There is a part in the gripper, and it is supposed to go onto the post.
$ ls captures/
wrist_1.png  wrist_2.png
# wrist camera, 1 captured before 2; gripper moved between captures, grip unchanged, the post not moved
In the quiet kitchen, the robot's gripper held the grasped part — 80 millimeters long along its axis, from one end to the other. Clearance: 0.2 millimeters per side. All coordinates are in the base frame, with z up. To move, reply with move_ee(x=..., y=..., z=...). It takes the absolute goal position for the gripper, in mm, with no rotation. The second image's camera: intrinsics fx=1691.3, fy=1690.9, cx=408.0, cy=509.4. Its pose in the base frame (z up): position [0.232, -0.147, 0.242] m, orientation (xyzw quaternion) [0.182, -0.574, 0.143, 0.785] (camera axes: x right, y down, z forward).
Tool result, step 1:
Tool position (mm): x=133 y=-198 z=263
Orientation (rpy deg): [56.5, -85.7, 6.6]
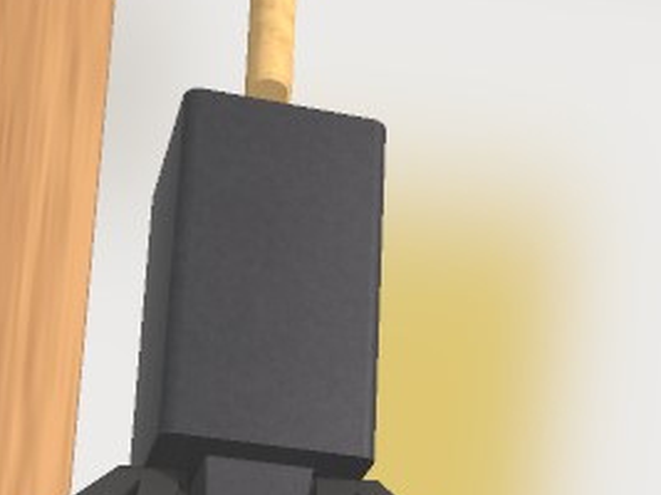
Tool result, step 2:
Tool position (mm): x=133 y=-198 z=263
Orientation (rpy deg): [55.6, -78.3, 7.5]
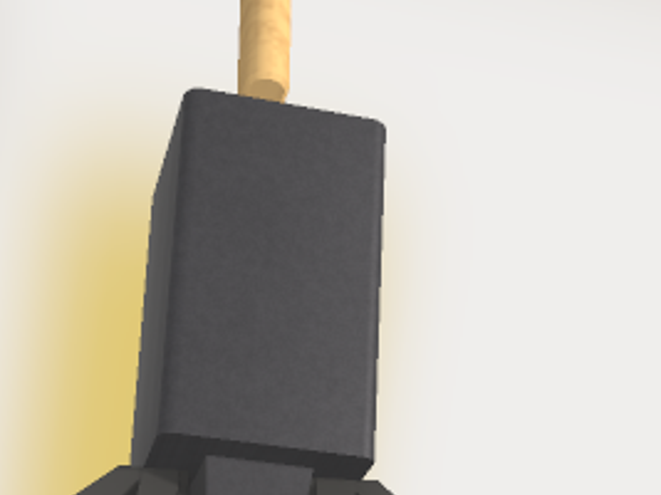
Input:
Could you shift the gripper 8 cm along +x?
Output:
move_ee(x=213, y=-198, z=263)
